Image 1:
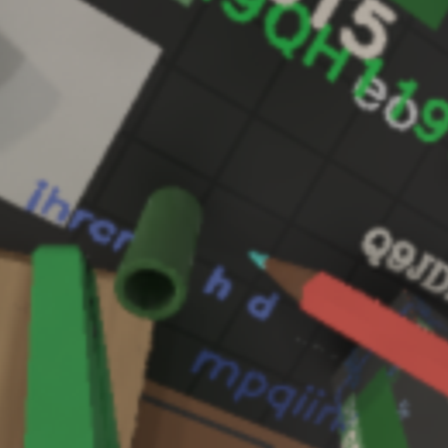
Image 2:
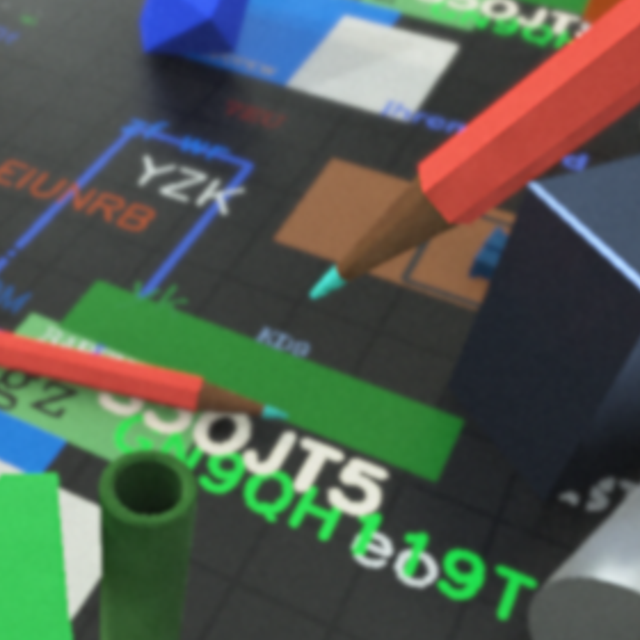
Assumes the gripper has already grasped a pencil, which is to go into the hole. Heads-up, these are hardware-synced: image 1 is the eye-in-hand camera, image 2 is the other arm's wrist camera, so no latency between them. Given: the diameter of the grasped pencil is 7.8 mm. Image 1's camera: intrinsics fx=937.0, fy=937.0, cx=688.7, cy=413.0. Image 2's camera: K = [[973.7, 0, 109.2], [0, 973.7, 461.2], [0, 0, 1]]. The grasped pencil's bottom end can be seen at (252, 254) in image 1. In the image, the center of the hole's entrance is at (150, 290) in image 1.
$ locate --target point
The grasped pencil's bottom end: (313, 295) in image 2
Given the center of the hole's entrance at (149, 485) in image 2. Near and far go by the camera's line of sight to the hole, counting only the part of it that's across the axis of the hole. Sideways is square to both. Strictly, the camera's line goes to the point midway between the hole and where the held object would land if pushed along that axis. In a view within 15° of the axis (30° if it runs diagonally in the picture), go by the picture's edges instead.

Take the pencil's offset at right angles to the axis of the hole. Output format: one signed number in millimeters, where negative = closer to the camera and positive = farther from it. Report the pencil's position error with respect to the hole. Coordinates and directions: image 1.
-16

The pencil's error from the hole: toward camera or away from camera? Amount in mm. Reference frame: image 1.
Toward camera, 16 mm.

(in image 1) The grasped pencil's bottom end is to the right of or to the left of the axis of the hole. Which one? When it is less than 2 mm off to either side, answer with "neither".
Right

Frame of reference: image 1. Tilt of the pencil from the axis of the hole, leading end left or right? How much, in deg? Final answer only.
Left, 34.8°

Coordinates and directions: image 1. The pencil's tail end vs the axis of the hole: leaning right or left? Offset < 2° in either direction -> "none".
Right
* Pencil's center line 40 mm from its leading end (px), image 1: (410, 346)
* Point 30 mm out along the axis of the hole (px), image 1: (132, 349)
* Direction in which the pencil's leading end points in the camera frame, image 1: [-0.81, -0.43, 0.41]
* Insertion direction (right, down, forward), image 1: [-0.38, -0.42, 0.82]
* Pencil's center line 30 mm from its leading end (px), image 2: (548, 115)
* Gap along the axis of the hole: 0.019 m
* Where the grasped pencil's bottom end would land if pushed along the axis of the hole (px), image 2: (288, 405)
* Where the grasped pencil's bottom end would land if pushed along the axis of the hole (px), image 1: (252, 227)

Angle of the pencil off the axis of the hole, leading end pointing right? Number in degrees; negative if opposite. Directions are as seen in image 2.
-34.8

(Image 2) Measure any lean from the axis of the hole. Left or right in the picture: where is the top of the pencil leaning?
Right
